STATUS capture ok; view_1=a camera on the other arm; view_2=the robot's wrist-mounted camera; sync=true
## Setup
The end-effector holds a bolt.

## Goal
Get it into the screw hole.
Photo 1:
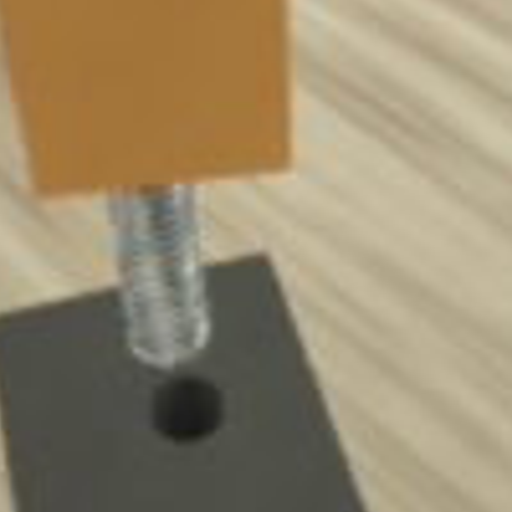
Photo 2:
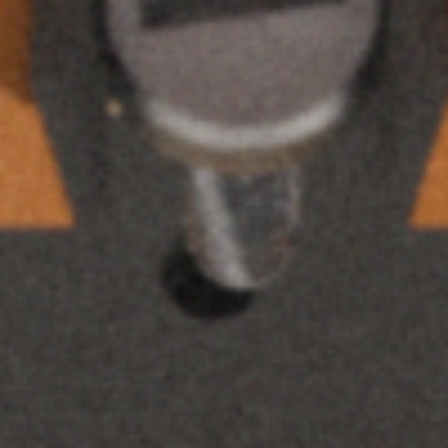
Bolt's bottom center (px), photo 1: [170, 338]
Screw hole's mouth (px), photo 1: [187, 408]
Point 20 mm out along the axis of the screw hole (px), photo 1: [175, 315]
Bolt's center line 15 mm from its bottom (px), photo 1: [158, 250]
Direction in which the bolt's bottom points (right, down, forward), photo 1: [0.05, 0.76, 0.64]
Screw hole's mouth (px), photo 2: [211, 270]
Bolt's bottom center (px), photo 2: [242, 237]
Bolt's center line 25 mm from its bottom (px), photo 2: [242, 162]
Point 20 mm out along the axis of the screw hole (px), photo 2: [227, 220]
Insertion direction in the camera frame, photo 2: [-0.08, 0.29, 0.95]
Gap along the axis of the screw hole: 18 mm
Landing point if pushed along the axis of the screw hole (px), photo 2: [227, 280]
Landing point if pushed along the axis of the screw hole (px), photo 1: [180, 420]
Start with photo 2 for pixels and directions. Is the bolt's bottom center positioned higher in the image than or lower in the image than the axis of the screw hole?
Lower
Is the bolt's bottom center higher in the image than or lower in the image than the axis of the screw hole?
Lower
